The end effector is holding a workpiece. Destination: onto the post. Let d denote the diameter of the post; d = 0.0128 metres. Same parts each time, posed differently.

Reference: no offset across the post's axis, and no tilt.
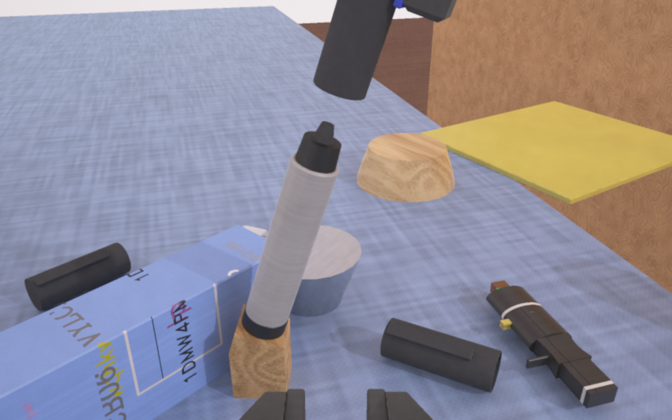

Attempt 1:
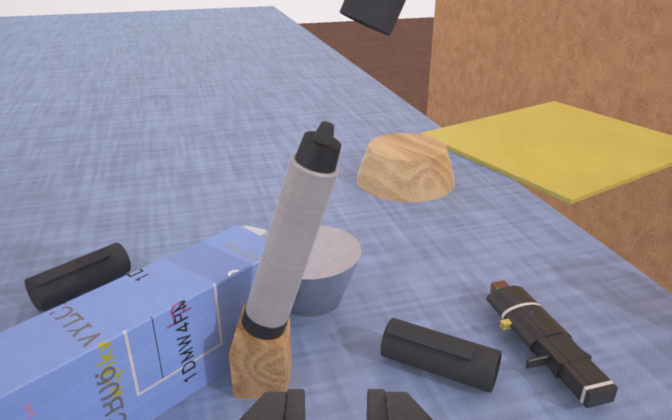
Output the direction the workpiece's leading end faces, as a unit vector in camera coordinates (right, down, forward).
[-0.40, 0.88, 0.26]
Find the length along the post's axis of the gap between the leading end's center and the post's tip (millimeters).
28.8 mm

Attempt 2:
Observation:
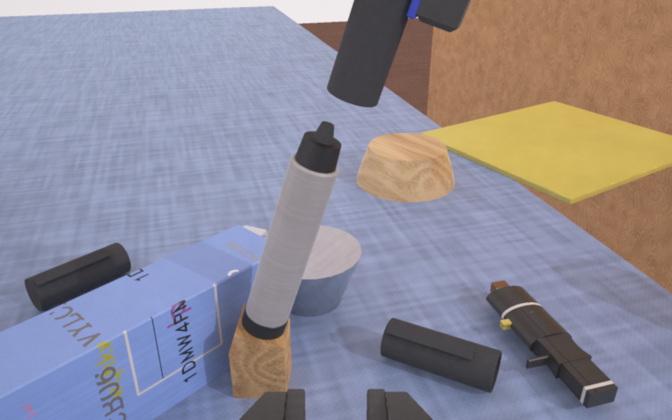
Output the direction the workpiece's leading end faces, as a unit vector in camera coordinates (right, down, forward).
[-0.30, 0.84, 0.45]
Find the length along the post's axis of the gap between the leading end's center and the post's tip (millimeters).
8.9 mm

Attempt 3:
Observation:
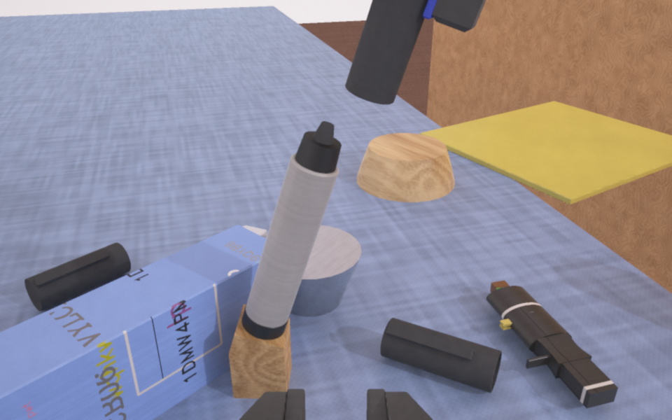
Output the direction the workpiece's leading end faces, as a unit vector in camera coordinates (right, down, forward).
[-0.29, 0.84, 0.46]
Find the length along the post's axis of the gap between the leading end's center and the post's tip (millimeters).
9.5 mm

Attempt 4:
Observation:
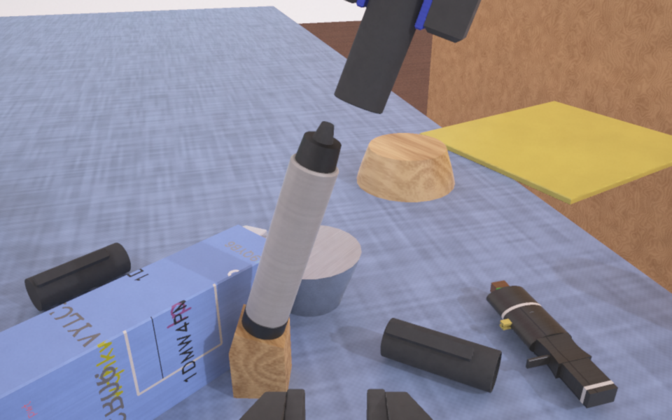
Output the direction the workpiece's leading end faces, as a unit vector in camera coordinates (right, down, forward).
[-0.36, 0.89, 0.29]
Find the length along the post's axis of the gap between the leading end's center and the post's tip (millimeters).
6.3 mm

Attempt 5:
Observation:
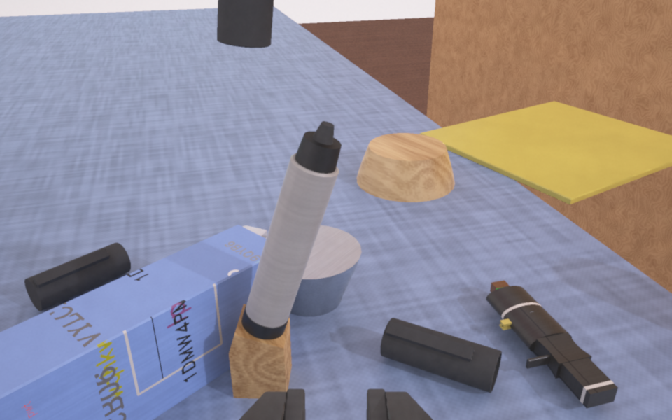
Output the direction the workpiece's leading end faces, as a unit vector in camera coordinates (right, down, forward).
[-0.11, 0.90, 0.42]
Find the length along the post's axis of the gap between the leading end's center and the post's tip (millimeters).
12.7 mm

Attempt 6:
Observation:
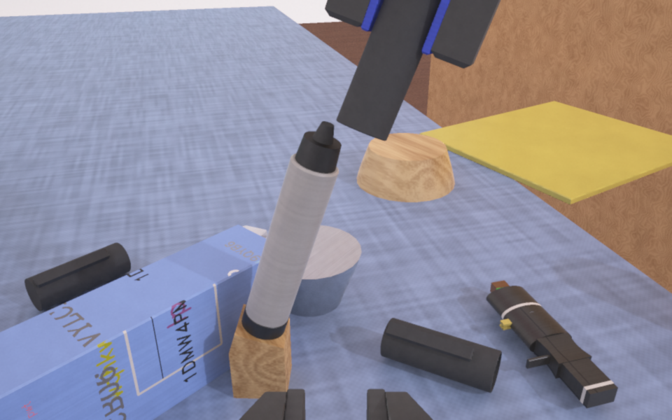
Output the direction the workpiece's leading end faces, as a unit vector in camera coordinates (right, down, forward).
[-0.37, 0.91, 0.19]
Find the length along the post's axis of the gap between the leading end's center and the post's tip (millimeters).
2.4 mm

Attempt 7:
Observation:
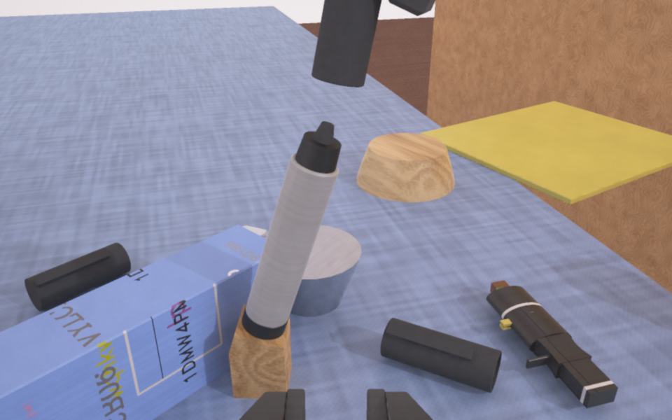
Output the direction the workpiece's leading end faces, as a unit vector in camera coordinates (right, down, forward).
[-0.19, 0.91, 0.36]
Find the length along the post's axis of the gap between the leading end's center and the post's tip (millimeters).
11.8 mm
